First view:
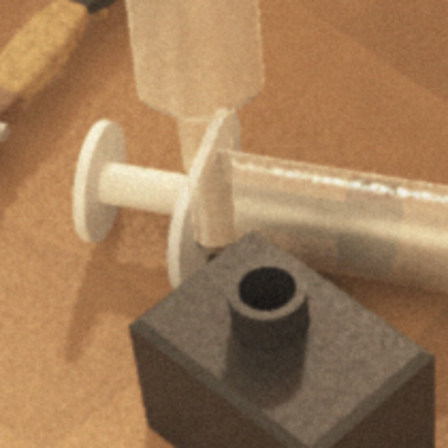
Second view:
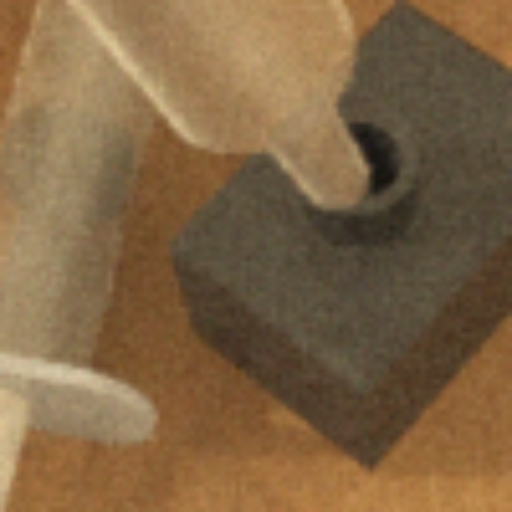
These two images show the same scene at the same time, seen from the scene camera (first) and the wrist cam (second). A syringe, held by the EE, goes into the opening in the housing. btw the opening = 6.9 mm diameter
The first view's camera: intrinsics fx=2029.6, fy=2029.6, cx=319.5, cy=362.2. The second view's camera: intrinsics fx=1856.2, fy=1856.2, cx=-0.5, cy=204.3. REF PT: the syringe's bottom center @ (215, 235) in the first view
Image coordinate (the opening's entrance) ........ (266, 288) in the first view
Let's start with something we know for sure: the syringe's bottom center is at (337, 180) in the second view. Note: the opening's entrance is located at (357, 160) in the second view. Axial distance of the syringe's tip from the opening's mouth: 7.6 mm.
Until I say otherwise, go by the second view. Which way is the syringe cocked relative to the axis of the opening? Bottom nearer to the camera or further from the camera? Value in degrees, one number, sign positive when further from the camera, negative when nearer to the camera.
1
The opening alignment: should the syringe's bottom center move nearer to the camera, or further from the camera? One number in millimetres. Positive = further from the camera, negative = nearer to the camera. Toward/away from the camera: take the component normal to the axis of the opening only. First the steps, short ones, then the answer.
The second view: bottom at (337, 180), opening at (357, 160)
The first view: bottom at (215, 235), opening at (266, 288)
Let g be the gap along the axis, d the offset away from the second view's camera, and s the offset to the right in the second view
s ≈ -1.6 mm
In the second view it looks -1.3 mm out along the axis: 0.45 g + 0.89 d + 0.01 s = -1.3
In the first view it looks 6.6 mm out along the axis: 0.65 g - 0.08 d - 0.75 s = 6.6
Solving: g = 7.7 mm, d = -5.3 mm
So: 5.3
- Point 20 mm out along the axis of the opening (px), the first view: (254, 169)
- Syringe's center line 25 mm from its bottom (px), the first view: (196, 41)
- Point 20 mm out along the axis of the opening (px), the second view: (348, 32)
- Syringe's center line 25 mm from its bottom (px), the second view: (227, 22)
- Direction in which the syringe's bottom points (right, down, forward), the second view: [0.43, 0.39, 0.81]
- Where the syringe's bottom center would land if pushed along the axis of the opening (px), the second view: (341, 223)
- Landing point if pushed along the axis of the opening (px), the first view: (221, 279)
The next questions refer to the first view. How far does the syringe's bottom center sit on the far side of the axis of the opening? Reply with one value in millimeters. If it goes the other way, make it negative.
2.3
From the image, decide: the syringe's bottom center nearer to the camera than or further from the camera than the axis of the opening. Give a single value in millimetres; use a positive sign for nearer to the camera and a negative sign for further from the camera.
-2.3
